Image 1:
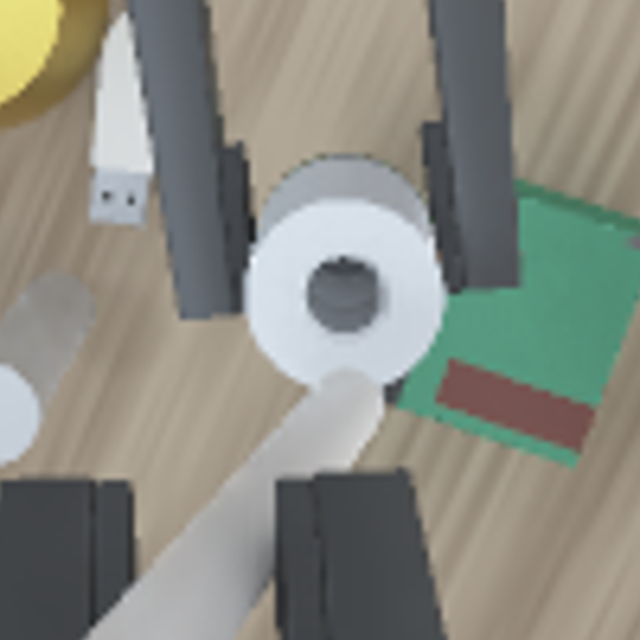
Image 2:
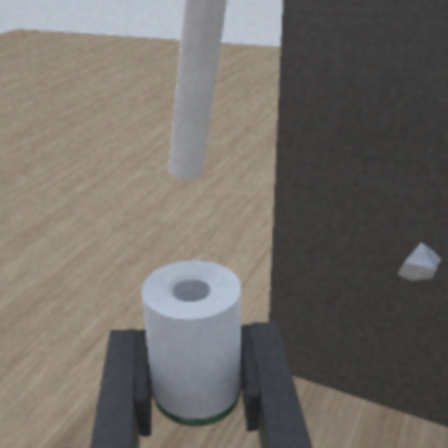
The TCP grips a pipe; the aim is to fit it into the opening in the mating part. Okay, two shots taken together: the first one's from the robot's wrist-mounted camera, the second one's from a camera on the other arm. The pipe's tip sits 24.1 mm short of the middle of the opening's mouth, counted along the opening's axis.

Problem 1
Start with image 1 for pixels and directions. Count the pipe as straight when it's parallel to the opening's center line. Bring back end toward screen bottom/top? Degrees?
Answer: Toward screen bottom, 4°
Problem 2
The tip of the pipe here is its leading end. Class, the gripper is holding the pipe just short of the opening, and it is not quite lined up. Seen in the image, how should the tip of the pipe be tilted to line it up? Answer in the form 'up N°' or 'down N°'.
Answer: up 4°
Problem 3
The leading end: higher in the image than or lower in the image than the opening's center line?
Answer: lower
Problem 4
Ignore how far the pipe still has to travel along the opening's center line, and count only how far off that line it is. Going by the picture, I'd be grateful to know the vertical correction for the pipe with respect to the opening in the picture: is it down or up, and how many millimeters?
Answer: Up, 4.0 mm
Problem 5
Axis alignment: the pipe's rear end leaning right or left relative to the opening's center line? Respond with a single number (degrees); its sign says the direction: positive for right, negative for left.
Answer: -9
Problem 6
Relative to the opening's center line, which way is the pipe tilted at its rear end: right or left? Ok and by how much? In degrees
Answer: 9 degrees left
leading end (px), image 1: (347, 404)
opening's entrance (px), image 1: (344, 297)
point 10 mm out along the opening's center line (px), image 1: (343, 321)
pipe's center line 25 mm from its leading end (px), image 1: (294, 472)
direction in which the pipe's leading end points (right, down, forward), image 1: [0.27, -0.07, 0.96]
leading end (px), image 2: (185, 170)
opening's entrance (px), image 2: (191, 287)
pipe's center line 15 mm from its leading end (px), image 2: (194, 93)
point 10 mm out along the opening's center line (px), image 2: (188, 245)
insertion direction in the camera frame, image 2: [0.05, 0.86, 0.51]
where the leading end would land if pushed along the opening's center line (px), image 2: (190, 276)
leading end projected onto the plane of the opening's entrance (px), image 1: (347, 335)
